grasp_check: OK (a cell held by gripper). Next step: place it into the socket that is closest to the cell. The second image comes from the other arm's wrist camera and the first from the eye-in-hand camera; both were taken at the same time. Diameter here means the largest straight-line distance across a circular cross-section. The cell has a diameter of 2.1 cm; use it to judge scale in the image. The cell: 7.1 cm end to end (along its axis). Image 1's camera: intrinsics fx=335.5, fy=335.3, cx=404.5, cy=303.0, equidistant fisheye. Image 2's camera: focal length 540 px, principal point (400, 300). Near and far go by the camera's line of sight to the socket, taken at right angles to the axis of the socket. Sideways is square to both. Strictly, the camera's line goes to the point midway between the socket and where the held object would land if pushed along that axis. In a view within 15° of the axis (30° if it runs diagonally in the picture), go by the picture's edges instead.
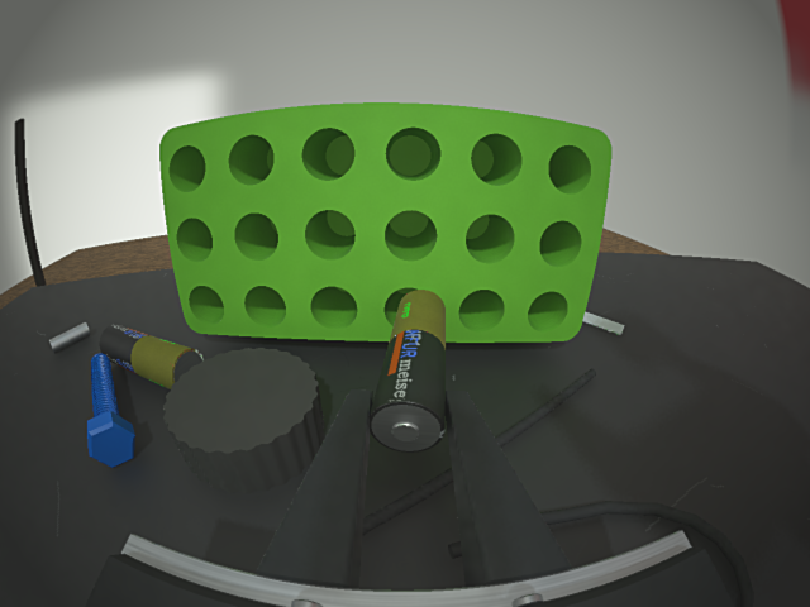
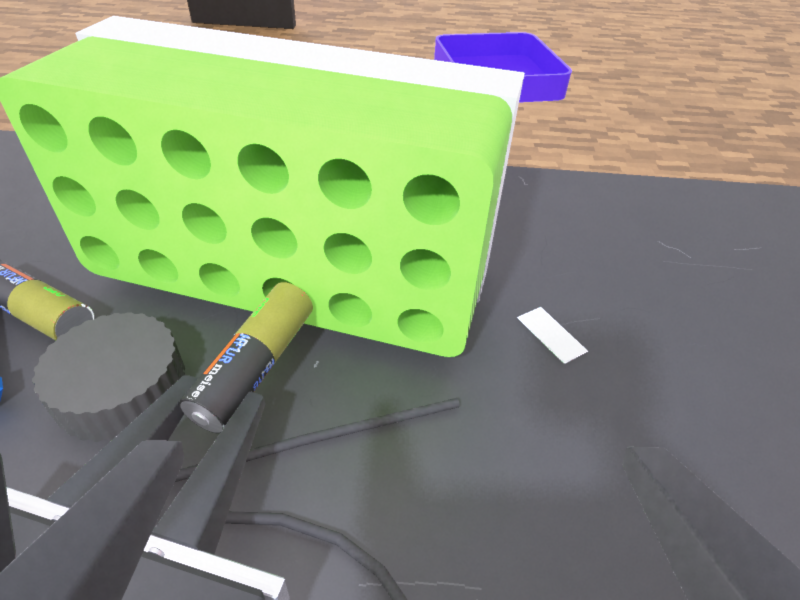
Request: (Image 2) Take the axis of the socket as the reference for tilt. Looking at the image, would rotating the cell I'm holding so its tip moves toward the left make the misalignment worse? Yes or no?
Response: No
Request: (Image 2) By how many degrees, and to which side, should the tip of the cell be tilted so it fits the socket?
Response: 5° to the left
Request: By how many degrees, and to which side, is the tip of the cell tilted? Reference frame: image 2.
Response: 5° to the right
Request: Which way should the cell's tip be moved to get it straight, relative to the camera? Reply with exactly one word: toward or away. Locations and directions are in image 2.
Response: away
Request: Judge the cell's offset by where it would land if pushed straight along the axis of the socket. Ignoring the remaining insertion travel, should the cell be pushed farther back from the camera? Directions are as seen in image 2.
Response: Yes.
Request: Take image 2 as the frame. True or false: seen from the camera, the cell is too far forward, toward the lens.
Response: True
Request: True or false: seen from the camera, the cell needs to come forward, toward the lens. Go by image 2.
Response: False
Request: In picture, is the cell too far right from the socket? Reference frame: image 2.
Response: Yes
